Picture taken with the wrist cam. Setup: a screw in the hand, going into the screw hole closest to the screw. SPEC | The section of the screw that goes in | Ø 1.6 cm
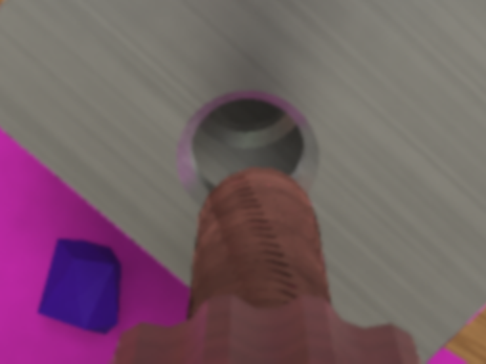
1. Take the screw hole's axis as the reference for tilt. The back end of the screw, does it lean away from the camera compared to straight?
No

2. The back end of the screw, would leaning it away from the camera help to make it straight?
Yes

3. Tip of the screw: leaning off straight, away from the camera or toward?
Away

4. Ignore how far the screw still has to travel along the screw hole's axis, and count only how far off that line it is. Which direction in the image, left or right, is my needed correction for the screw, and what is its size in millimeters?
Left, 1.2 mm

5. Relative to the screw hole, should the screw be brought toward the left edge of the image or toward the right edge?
It should be brought toward the left edge.
